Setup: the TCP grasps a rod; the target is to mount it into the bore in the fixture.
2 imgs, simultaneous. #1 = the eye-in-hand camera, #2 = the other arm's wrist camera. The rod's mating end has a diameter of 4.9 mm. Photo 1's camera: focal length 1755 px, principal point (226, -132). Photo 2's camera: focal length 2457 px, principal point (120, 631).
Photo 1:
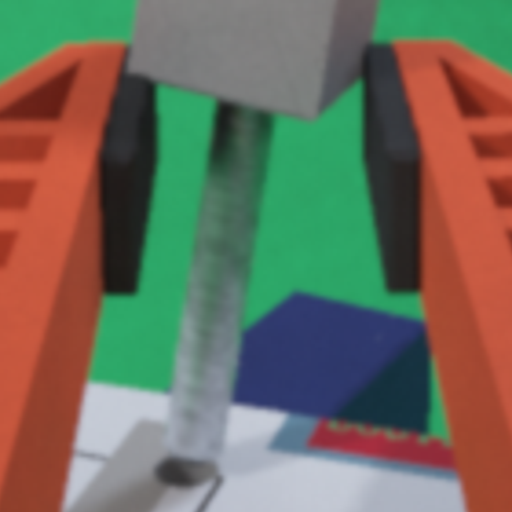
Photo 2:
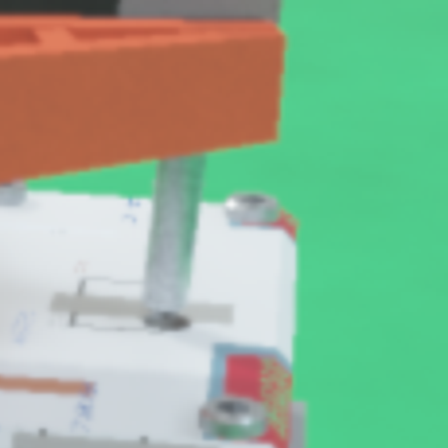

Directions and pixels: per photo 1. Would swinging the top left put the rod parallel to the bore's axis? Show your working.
Leading end at (191, 453)
30 mm back along its center line: (247, 99)
If it were straight, that would be at (185, 97)
The difference has a component of 61.6 px right
At about 12.89 px/mm, that's 61.6 / 12.89 = 4.8 mm
Its top leans asin(4.8 / 30) = 9° that way, so its leading end points left
Answer: yes
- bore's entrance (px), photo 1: (186, 470)
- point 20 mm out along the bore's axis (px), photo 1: (182, 238)
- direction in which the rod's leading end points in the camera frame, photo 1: [-0.15, 0.97, 0.17]
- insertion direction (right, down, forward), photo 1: [0.01, 0.98, 0.19]
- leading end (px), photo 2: (163, 307)
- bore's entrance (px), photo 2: (167, 321)
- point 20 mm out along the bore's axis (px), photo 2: (177, 133)
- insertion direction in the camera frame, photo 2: [-0.05, 0.89, 0.46]
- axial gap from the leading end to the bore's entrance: 1.8 mm
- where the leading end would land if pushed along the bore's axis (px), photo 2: (162, 323)
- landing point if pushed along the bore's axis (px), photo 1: (192, 474)
